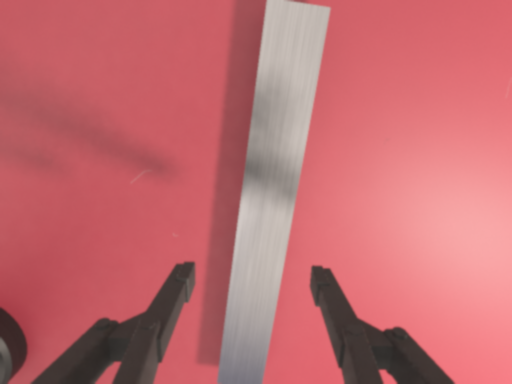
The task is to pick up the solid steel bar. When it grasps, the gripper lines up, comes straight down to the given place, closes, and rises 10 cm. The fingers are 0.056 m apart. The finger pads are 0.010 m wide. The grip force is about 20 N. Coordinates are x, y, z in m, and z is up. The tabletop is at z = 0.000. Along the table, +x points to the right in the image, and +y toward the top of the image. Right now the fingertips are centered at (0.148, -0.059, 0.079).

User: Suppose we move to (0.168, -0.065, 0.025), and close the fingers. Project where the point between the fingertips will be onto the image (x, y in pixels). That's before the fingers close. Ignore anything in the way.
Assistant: (284, 239)

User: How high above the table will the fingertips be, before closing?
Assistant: 0.025 m

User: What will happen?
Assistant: The fingers miss it, and close on air.
